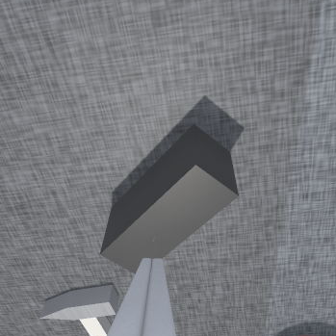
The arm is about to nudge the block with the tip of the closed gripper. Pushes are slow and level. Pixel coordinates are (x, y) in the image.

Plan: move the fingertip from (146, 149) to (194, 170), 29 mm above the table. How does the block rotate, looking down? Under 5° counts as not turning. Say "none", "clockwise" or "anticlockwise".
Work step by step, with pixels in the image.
In the image, it goes mostly right.
The center of mass is at (166, 202).
The push's line passes above the center of mass.
Pushing right, above the center of mass, turns it clockwise.
Answer: clockwise
